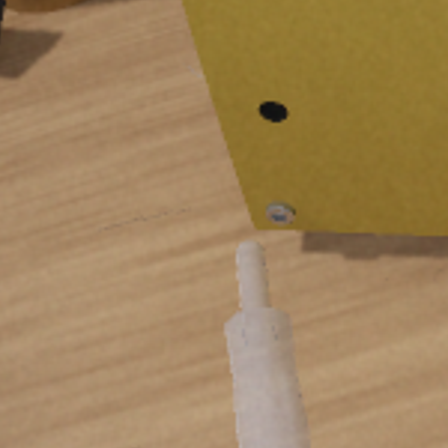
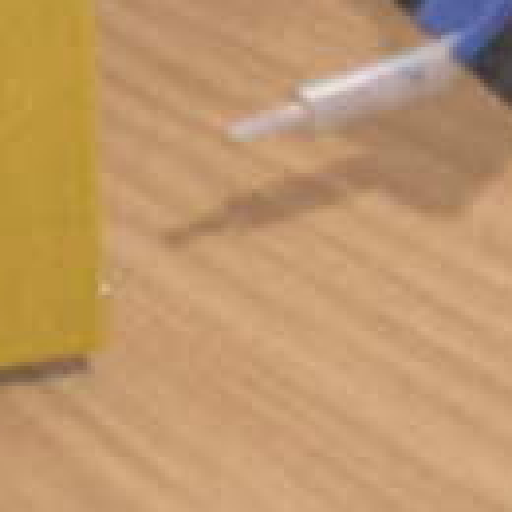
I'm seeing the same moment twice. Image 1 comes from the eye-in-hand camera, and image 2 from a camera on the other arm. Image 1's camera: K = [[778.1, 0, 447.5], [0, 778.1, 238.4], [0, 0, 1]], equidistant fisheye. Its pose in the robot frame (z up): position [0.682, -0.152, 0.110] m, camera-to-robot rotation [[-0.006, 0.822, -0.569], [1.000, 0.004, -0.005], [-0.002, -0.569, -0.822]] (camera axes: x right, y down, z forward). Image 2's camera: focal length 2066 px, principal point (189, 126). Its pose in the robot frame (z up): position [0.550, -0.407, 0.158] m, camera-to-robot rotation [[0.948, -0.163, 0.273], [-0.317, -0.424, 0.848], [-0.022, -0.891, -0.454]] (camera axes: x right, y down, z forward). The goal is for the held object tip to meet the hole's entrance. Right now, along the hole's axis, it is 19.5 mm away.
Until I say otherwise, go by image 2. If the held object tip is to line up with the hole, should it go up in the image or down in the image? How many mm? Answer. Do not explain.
3.2 mm up
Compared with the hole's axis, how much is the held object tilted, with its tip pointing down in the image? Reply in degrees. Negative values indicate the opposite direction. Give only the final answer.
8
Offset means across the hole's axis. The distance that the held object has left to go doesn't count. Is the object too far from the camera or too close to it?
Too far from the camera, by 1.6 mm.
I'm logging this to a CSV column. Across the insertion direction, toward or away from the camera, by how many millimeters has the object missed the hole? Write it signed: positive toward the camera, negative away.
-1.6
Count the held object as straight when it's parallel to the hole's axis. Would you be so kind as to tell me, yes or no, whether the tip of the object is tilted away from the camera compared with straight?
No
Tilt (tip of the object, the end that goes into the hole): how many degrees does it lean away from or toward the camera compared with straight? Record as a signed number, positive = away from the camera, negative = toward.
-14°
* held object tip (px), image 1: (249, 246)
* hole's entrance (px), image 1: (273, 111)
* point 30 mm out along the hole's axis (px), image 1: (226, 305)
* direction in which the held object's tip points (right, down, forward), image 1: [-0.24, -0.79, 0.57]
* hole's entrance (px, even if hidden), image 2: (83, 135)
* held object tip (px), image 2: (227, 138)
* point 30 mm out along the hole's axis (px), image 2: (302, 102)
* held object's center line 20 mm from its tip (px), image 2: (348, 98)
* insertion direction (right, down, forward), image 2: [-0.96, 0.14, -0.24]
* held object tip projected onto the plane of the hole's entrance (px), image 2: (84, 160)
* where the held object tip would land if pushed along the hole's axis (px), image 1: (277, 129)
